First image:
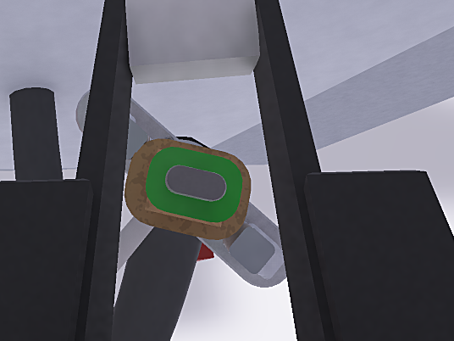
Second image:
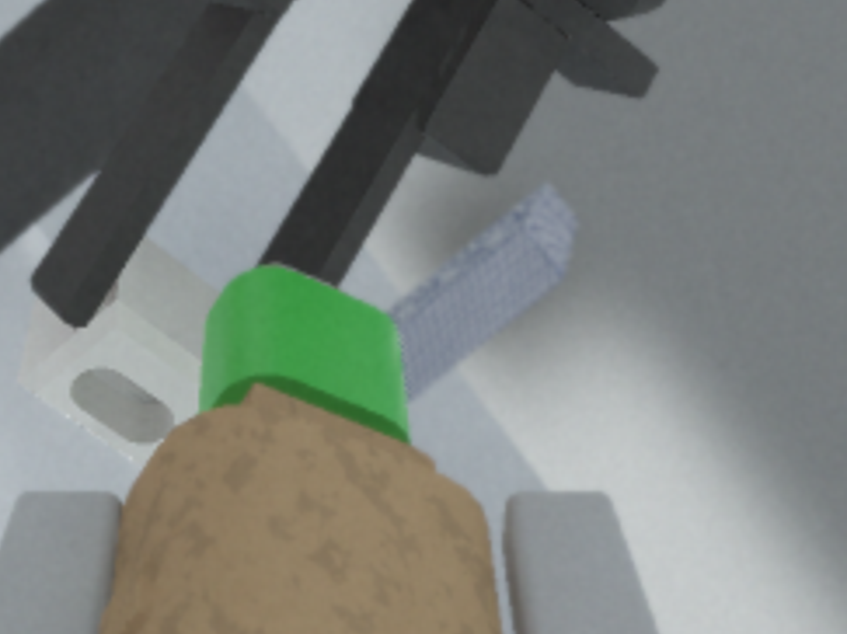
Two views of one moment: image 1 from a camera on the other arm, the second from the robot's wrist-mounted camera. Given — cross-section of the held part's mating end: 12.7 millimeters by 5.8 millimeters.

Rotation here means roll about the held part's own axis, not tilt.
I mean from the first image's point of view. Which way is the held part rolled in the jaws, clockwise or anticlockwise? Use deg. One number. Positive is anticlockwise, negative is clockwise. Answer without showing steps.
29

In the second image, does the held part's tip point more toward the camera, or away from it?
away

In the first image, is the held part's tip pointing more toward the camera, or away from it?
toward

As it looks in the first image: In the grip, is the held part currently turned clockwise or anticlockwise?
anticlockwise
